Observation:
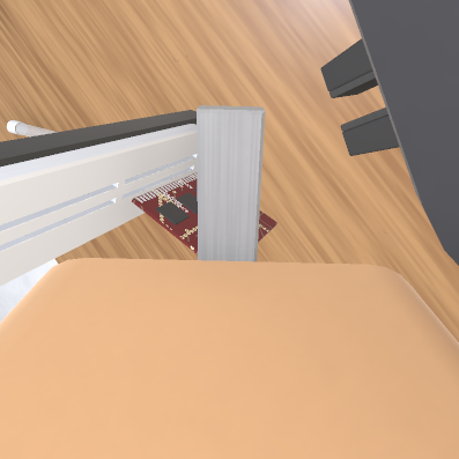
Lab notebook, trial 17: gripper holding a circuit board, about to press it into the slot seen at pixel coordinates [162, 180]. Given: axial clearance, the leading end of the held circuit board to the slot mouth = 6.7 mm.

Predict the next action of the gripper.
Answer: Swing the circuit board's back end 7 degrees toward the top of the picture and 3 degrees toward the viewer, pivoting on its leading end. Move the circuit board 1.1 mm toward the bottom of the picture and 3.1 mm away from the viewer. Then guide it straight in.
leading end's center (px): [171, 183]
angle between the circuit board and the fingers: 64 degrees
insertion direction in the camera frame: [-0.84, -0.45, 0.32]
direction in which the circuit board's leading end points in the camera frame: [-0.78, -0.56, 0.27]
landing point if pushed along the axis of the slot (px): [160, 177]
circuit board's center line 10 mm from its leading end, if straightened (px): [188, 192]
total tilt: 8 degrees
